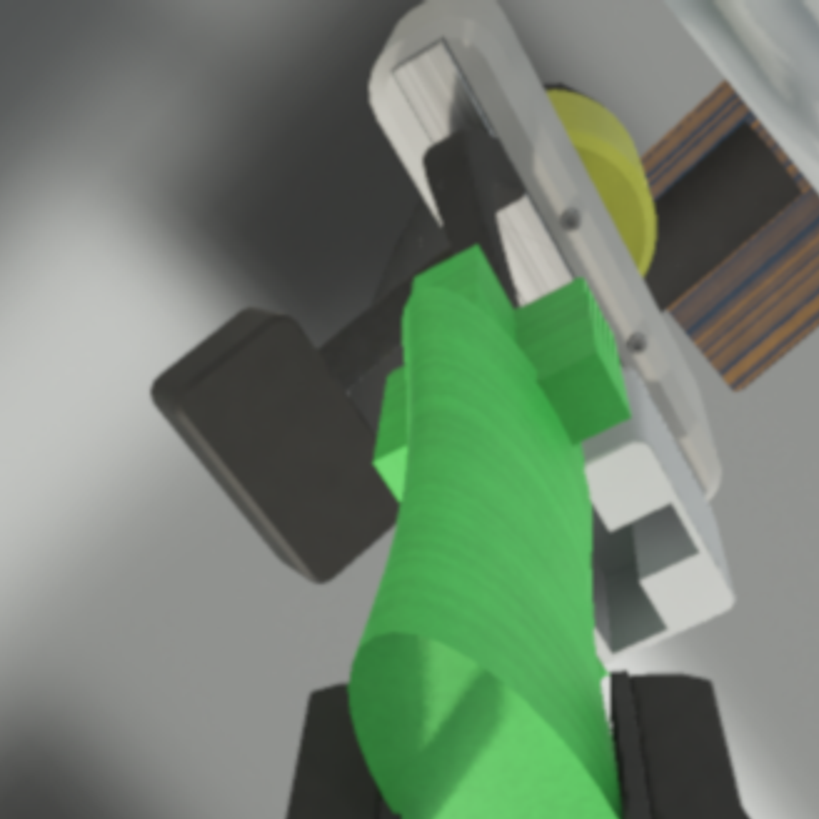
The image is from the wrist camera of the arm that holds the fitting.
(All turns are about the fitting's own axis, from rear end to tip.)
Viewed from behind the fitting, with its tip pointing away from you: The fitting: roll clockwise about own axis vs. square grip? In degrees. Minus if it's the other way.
-27
